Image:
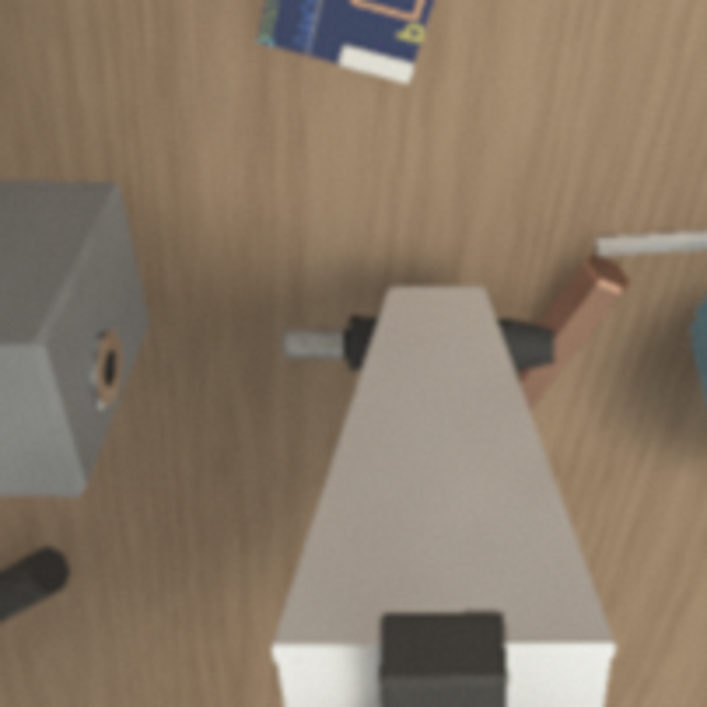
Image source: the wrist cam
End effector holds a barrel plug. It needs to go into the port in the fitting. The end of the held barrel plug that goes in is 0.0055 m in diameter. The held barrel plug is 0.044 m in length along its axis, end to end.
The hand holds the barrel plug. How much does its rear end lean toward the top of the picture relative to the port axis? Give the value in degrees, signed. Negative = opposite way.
0.2
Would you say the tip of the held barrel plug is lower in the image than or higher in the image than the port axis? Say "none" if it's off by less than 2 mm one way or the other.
higher
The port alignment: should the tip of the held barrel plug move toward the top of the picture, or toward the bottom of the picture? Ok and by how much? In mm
down, 5 mm
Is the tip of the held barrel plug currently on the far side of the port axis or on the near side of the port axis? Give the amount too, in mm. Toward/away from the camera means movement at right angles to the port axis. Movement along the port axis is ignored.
far side, 4 mm
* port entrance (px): (109,368)
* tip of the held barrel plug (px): (282,341)
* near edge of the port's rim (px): (103,368)
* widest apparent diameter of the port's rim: 38 px
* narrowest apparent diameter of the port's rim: 13 px
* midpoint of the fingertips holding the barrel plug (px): (437,324)
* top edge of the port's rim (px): (111,349)
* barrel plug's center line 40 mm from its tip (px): (526,346)
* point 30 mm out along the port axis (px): (294,372)
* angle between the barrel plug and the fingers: 88.8°
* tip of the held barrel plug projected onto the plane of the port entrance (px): (119,338)
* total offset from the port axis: 6 mm
